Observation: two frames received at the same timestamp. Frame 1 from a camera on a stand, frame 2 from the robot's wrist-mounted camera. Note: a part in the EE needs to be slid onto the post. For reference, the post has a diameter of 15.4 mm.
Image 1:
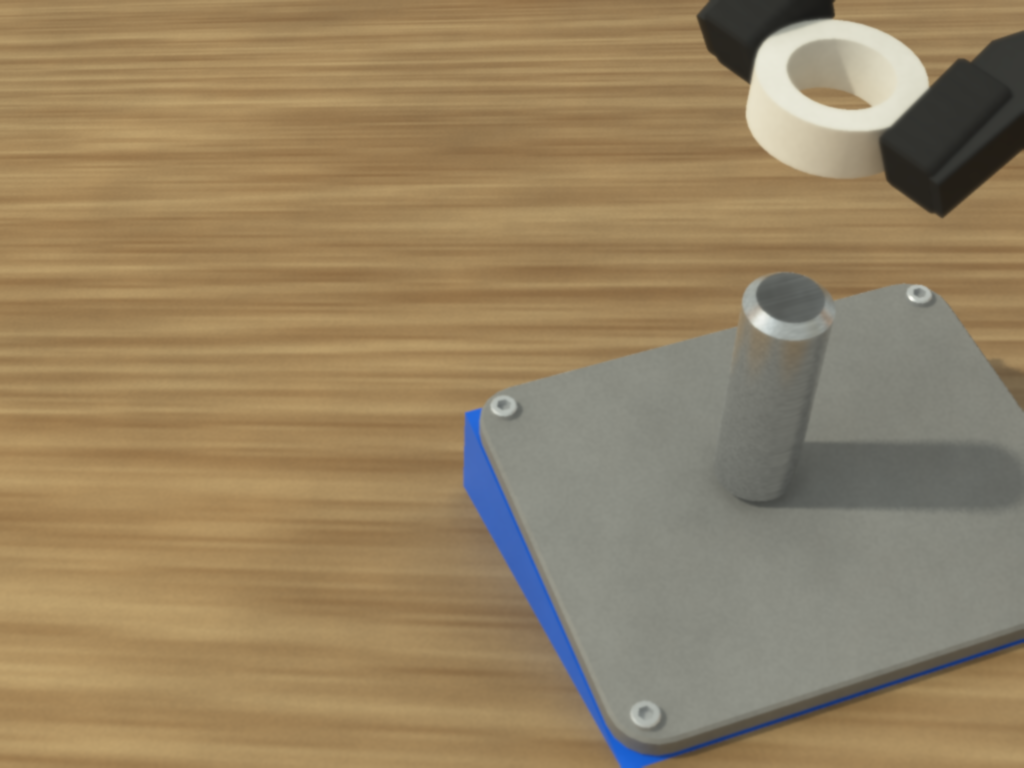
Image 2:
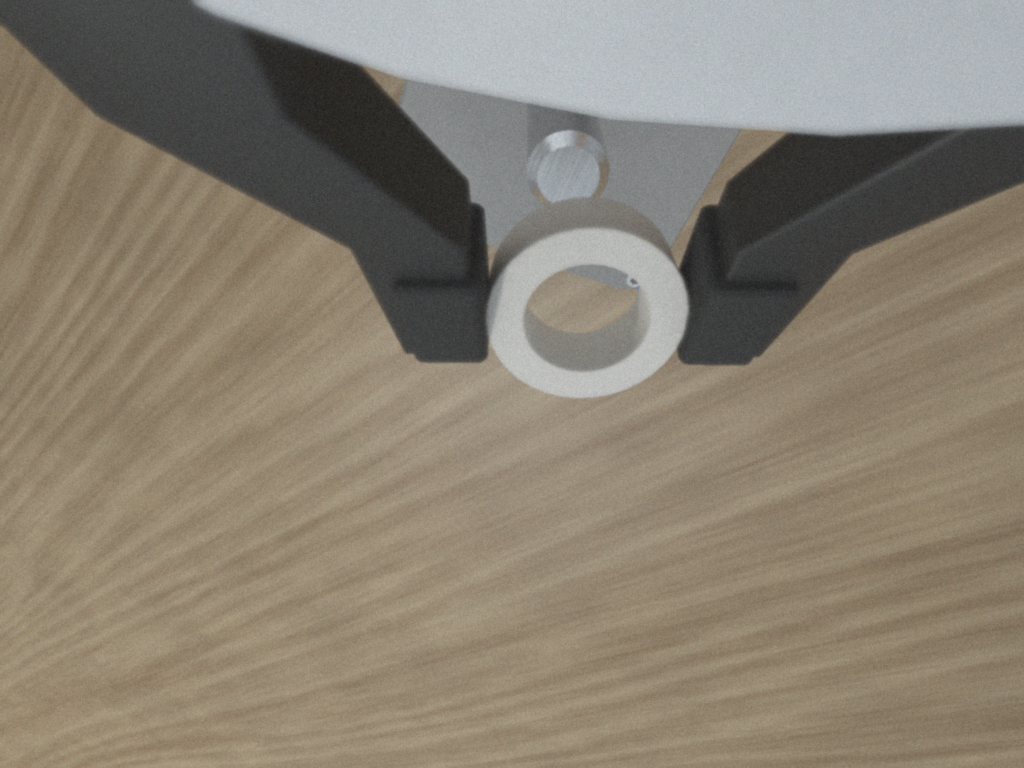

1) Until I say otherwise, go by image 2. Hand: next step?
Shift the part 0.0008 m away from the camera. Then push it straight on.
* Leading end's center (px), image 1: (829, 122)
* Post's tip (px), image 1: (790, 297)
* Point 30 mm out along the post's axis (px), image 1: (818, 163)
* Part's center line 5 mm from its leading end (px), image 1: (836, 96)
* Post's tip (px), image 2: (568, 177)
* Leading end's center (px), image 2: (581, 284)
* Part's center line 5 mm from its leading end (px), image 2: (584, 303)
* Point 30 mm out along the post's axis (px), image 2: (578, 260)
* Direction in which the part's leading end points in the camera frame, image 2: [0.00, -0.63, 0.78]
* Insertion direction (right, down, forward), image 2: [0.01, -0.65, 0.76]
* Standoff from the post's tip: 0.0378 m
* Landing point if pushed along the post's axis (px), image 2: (567, 172)
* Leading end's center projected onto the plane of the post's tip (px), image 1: (793, 294)
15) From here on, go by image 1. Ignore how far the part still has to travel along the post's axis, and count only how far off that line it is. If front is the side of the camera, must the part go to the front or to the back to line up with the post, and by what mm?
To the front, 0.7 mm.
